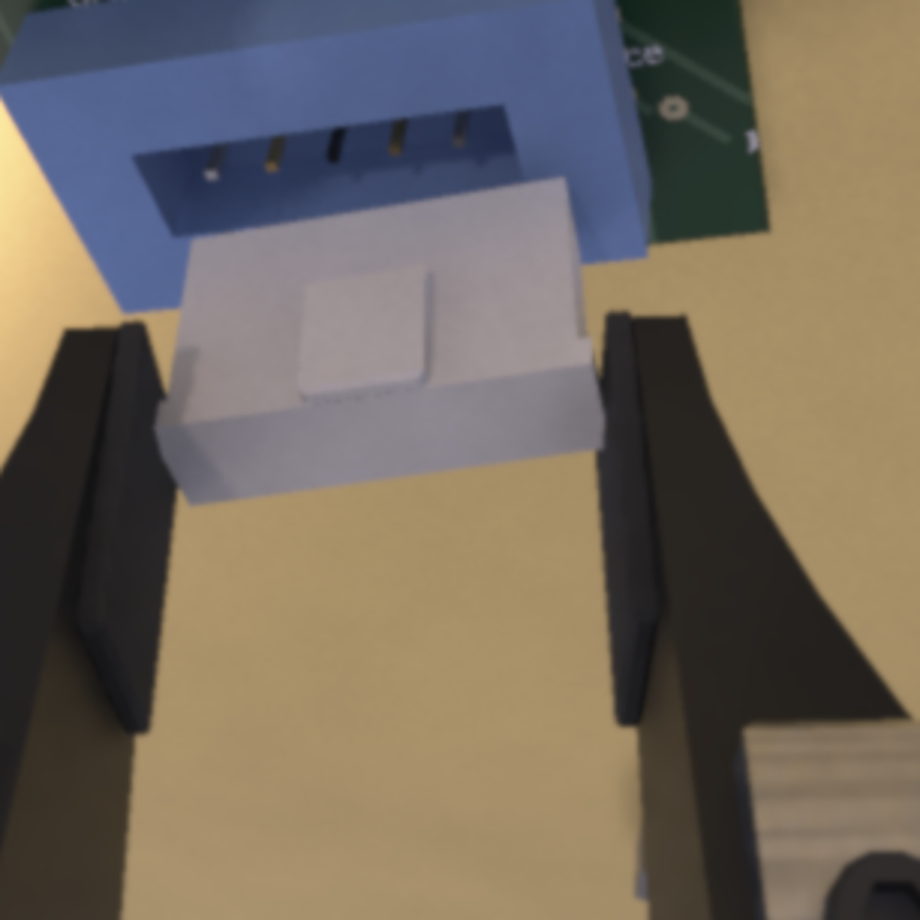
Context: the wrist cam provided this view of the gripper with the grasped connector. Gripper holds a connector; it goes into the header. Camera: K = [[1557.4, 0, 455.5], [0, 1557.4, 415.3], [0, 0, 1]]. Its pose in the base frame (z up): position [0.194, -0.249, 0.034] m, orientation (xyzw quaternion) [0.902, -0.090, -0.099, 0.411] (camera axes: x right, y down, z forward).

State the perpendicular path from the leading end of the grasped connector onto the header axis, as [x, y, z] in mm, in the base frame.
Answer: [-2.9, 4.5, 0.0]
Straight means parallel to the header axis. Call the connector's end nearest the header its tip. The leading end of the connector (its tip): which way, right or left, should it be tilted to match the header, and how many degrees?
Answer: Right, 5.9°
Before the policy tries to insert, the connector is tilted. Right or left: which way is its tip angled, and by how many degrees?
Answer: Left, 5.9 degrees
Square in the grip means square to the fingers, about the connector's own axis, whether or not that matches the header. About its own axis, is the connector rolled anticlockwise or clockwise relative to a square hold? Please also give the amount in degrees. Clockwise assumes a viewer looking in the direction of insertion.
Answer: 10.6° anticlockwise
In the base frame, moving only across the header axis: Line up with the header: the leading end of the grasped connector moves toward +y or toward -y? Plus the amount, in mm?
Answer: 4.5 mm +y
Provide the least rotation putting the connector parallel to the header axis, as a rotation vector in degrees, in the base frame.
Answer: [0, -7, 0]
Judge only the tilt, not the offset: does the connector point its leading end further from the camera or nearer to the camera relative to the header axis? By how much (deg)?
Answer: 2.8° further
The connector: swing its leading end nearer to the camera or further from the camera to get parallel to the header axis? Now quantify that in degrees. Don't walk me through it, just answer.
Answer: 2.8° nearer
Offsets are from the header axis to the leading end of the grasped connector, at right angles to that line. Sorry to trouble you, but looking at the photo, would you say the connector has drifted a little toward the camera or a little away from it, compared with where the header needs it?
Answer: away
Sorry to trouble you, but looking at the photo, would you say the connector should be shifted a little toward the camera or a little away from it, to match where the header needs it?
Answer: toward
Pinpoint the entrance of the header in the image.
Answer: [328, 174]
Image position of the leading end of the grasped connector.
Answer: [387, 244]
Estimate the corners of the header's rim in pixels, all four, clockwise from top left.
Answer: [130, 154], [503, 103], [529, 194], [172, 237]
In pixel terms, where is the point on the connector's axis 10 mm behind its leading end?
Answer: [383, 356]
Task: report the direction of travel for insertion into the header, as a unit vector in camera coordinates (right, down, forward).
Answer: [0.10, -0.76, 0.64]
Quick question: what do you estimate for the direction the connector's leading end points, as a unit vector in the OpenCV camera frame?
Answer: [-0.01, -0.75, 0.67]
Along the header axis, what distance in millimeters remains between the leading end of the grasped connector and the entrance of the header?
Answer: 2.2 mm
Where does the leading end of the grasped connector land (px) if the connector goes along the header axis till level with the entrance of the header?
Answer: [392, 221]
